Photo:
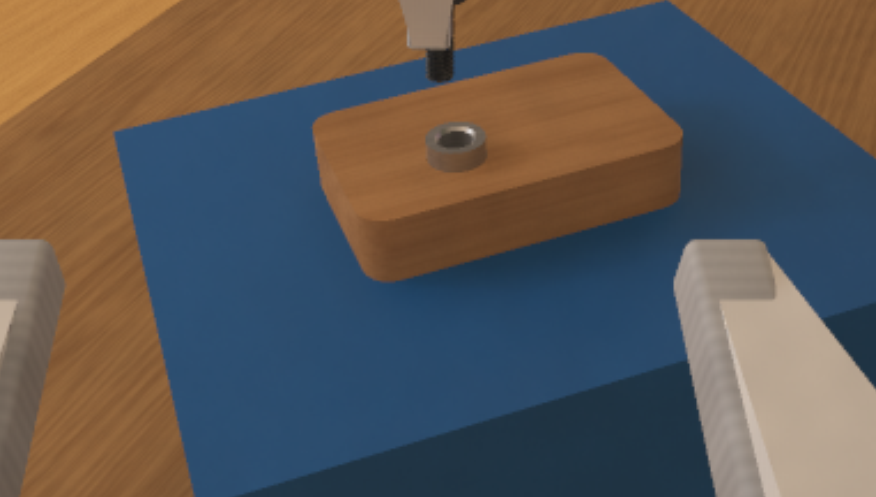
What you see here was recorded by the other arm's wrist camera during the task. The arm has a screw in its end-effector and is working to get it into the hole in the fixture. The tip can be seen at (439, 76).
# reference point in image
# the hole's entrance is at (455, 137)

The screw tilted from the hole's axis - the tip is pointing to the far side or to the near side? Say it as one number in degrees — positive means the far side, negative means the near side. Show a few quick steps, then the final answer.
Tip at (439, 76)
10 mm back along its center line: (439, 32)
If it were straight, that would be at (435, 33)
The difference has a component of 1.3 px to the far side
At about 2.19 px/mm, that's 1.3 / 2.19 = 0.6 mm
Its rear end leans asin(0.6 / 10) = 3° that way, so its tip points to the near side
Final answer: -3
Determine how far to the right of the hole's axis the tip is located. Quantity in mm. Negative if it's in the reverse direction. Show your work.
Tip at (439, 76), hole at (455, 137)
Gap along the axis ≈ 10.7 mm
Pushed straight in, it lands at (443, 121)
Its miss has a component of 10.7 px left
Scale that way ≈ 4.74 px/mm
Offset = 10.7 / 4.74 = 2.3 mm
Final answer: -2.3
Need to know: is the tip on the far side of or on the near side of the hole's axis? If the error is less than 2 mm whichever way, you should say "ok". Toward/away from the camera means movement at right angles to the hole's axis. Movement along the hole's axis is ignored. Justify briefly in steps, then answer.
Tip at (439, 76), hole at (455, 137)
Gap along the axis ≈ 10.7 mm
Pushed straight in, it lands at (443, 121)
Its miss has a component of 17.1 px to the far side
Scale that way ≈ 2.45 px/mm
Offset = 17.1 / 2.45 = 7.0 mm
Final answer: Far side
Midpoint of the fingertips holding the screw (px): (433, 16)
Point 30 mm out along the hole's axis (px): (445, 5)
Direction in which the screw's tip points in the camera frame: [0.02, 0.86, 0.51]
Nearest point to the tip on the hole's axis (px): (451, 92)
